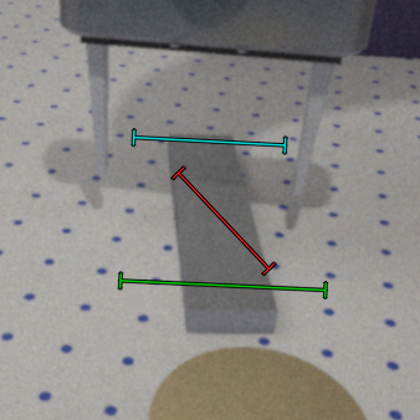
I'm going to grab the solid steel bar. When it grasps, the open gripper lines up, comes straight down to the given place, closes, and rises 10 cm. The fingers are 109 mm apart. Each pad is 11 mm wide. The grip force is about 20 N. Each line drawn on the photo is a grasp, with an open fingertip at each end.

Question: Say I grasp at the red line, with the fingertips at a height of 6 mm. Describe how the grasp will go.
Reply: A finger hits the solid steel bar on the way in.
